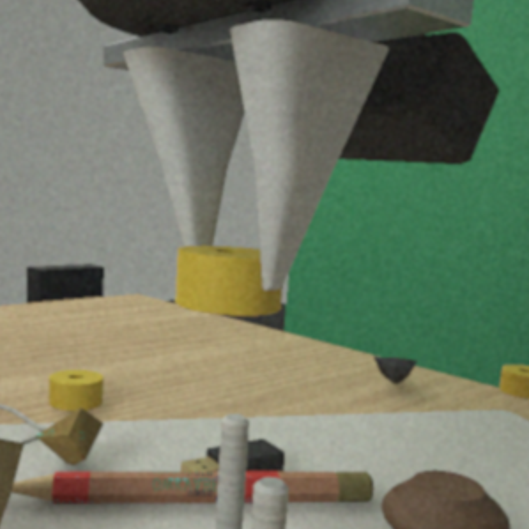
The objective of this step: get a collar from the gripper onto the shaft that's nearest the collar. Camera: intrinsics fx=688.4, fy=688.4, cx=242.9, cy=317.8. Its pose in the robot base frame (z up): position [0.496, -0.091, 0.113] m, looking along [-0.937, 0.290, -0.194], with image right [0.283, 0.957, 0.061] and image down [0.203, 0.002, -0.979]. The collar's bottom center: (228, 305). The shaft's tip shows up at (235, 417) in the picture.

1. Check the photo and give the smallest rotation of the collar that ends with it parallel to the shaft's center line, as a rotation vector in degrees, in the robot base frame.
[0, 0, 0]
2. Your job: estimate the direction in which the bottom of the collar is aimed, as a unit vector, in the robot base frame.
[0.00, 0.00, -1.00]
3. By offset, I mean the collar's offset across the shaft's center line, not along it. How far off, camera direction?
3 mm too close to the camera.
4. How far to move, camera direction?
3 mm away from the camera.
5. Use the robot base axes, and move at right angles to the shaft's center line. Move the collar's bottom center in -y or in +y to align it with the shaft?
+y
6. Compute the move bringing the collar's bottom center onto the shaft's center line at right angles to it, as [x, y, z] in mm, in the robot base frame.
[-1.5, 4.2, 0.0]
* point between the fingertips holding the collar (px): (233, 280)
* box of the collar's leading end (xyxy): [175, 296, 280, 316]
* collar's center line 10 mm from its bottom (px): (230, 265)
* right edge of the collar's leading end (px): (280, 308)
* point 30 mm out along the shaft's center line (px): (242, 304)
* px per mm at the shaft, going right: 3.8
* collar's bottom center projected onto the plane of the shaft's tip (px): (221, 419)
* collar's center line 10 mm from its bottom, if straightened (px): (230, 265)
